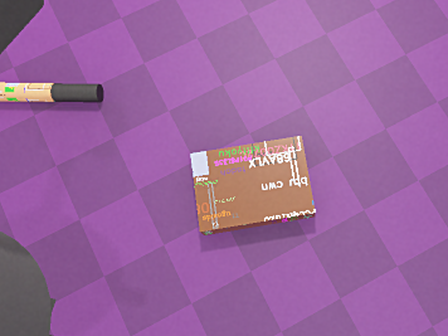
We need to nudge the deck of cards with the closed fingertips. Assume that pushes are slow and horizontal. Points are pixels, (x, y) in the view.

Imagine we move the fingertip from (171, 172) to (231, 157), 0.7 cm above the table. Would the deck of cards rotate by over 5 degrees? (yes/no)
yes
